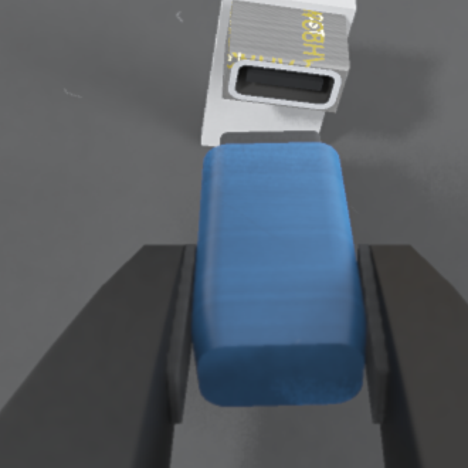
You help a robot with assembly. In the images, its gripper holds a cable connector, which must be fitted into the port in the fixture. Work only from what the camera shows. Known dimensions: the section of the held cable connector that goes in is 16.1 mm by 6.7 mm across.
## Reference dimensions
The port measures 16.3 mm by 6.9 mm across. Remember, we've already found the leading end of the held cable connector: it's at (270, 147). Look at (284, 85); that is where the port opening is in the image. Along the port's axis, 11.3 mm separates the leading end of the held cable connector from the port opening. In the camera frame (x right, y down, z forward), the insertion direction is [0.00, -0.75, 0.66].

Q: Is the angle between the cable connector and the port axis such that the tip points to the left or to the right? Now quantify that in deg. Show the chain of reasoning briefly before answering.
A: Tip at (270, 147)
30 mm back along its center line: (276, 270)
If it were straight, that would be at (269, 306)
The difference has a component of 7.2 px to the right
At about 7.36 px/mm, that's 7.2 / 7.36 = 1.0 mm
Its tail end leans asin(1.0 / 30) = 2° that way, so its tip points to the left
=> Left, 2 degrees
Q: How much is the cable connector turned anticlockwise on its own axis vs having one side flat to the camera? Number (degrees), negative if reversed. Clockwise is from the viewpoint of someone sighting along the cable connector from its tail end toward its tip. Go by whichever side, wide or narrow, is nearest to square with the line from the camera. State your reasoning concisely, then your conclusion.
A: Across its tip, its midline runs from (220, 148) to (319, 146)
Square to the camera, that would run from (220, 150) to (319, 145)
So it's rolled about 2° clockwise
=> -2
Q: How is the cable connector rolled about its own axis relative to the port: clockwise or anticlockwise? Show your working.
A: Across its tip, its midline runs from (220, 148) to (319, 146)
Matched to the port, that would run from (220, 141) to (318, 153)
So it's rolled about 10° anticlockwise
=> Anticlockwise
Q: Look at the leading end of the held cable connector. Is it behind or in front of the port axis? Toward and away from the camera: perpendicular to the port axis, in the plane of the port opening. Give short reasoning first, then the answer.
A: Tip at (270, 147), port at (284, 85)
Gap along the axis ≈ 11.3 mm
Pushed straight in, it lands at (270, 98)
Its miss has a component of 13.9 px away from the viewer
Scale that way ≈ 4.31 px/mm
Offset = 13.9 / 4.31 = 3.2 mm
=> Behind
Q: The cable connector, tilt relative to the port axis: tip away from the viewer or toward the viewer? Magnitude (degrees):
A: Away, 14 degrees
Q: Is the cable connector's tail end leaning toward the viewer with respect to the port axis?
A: Yes
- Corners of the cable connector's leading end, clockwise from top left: (219, 131), (320, 129), (319, 163), (221, 165)
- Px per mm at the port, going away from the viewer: 4.4
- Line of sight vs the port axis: 43 degrees
